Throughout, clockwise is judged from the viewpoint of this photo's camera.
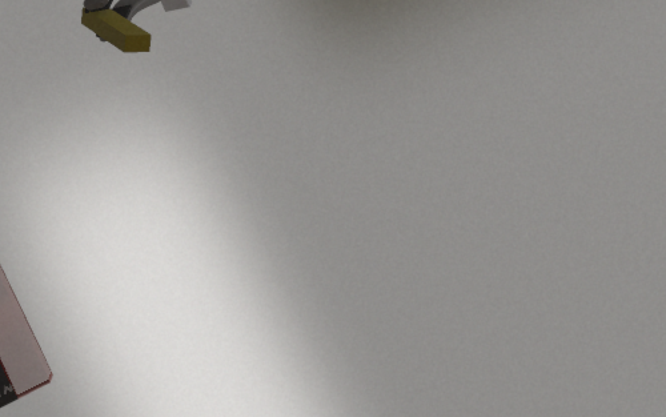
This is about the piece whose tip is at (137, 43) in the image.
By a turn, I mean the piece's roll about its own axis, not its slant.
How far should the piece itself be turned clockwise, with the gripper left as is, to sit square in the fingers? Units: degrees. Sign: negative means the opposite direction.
-30
